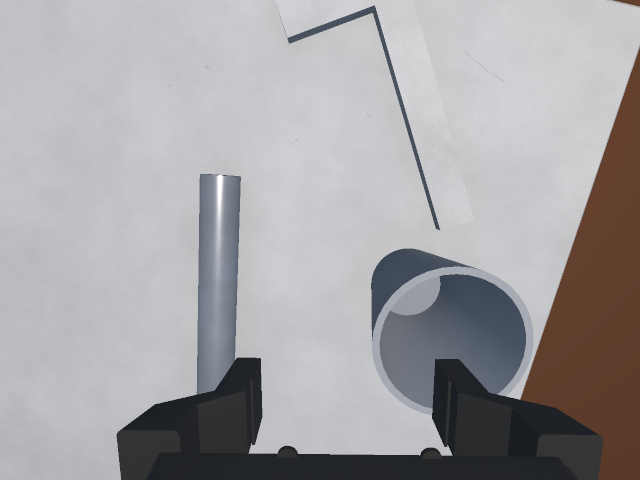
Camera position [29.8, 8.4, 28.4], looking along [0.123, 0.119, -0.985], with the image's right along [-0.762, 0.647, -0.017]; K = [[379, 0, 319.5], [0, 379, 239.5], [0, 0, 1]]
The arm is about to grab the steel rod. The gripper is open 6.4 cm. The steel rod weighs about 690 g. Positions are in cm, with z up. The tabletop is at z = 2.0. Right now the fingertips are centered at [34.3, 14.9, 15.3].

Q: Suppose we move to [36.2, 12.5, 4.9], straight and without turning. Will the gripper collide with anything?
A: Yes.
